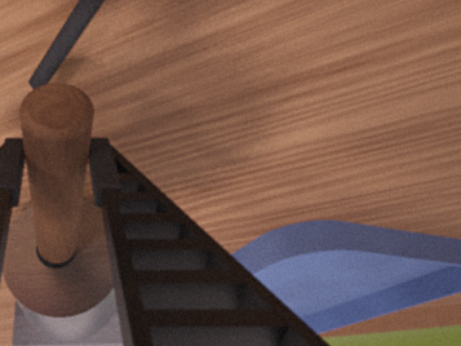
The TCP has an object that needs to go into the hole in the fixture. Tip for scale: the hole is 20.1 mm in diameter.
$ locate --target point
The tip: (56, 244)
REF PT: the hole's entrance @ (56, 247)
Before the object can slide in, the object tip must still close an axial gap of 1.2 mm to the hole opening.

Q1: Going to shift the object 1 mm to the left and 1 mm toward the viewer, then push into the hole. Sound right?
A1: Not yet. Swing the object's rear end 4.9 degrees to the left and 6.7 degrees away from the viewer, pivoting on its tip. Then make that move, and guide it straight in.
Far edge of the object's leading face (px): (53, 229)
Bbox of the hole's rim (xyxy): [36, 228, 76, 268]
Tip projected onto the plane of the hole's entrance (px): (57, 245)
